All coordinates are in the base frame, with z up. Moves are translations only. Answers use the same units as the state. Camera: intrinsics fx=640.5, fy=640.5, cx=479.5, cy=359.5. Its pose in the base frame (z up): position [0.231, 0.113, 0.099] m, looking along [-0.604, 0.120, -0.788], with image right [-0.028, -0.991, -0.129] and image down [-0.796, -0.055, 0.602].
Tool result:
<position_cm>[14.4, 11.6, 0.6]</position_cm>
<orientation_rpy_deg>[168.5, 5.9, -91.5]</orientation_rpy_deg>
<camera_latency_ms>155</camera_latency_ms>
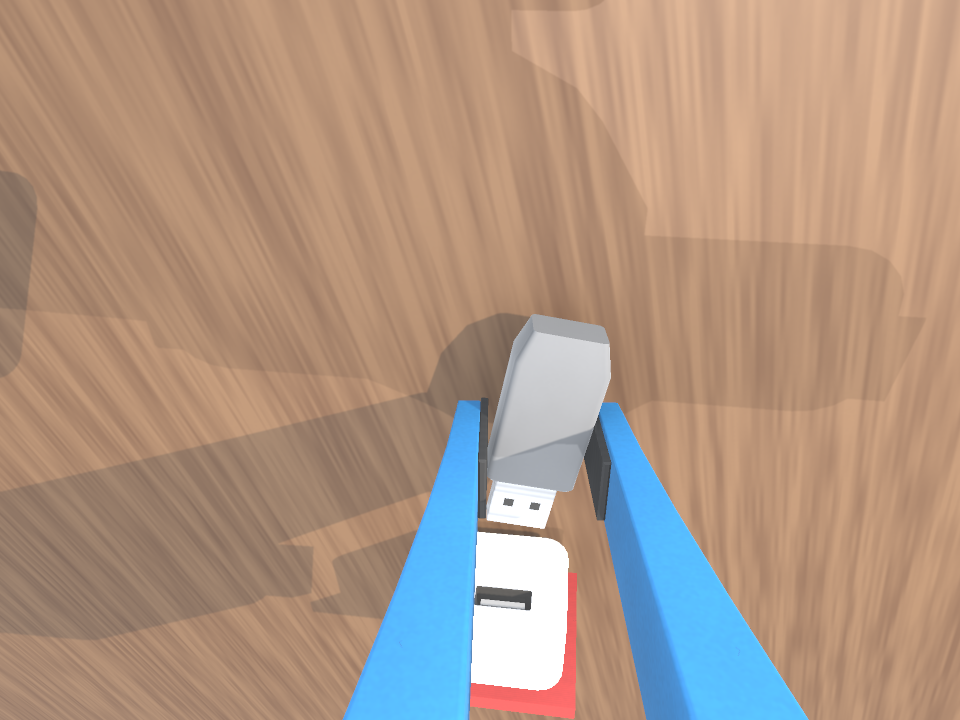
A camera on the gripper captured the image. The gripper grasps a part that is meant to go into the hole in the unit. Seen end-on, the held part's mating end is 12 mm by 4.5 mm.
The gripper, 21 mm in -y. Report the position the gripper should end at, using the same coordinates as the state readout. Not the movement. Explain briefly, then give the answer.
Now at [14.4, 11.6, 0.6]
Move by [0.0, -2.1, 0.0]
x: 14.4 + 0.0 = 14.4
y: 11.6 - 2.1 = 9.5
z: 0.6 + 0.0 = 0.6
Answer: [14.4, 9.5, 0.6]
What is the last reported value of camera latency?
155 ms
